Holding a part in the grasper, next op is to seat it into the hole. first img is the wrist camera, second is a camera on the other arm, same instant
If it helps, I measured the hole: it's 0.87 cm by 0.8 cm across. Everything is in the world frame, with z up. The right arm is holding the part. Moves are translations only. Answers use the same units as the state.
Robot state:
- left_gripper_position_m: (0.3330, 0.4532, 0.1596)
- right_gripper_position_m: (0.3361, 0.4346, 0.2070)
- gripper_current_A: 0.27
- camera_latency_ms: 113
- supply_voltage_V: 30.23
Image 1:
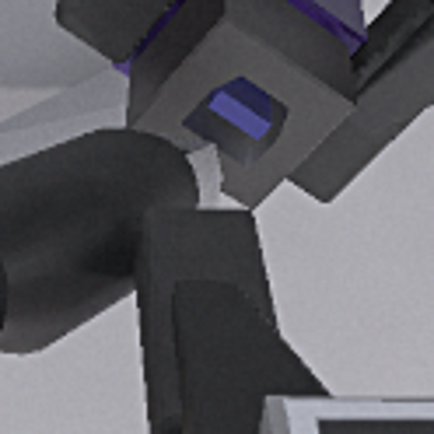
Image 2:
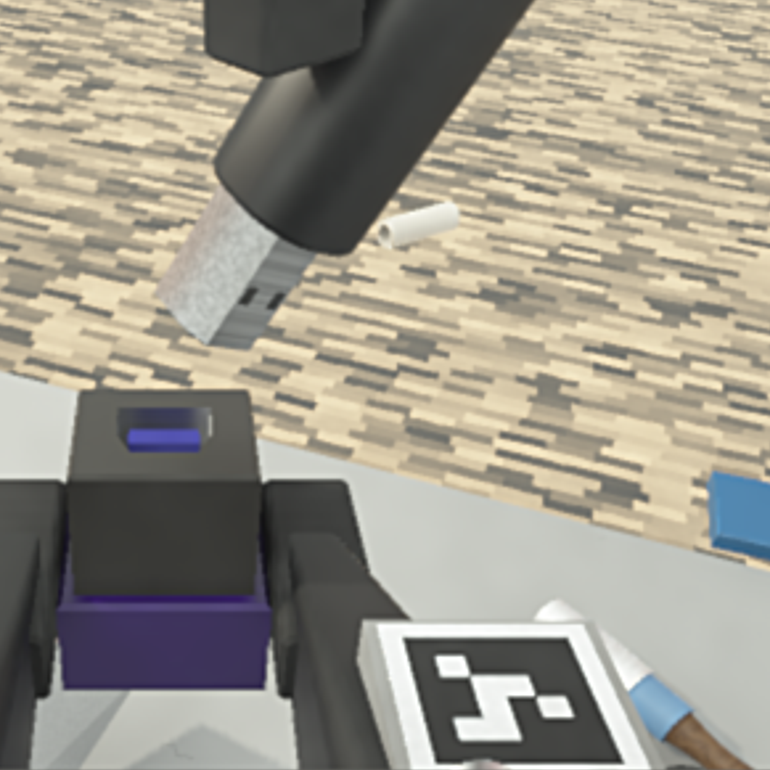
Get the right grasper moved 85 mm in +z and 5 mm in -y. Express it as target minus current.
(0.0000, -0.0050, 0.0850)
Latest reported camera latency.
113 ms
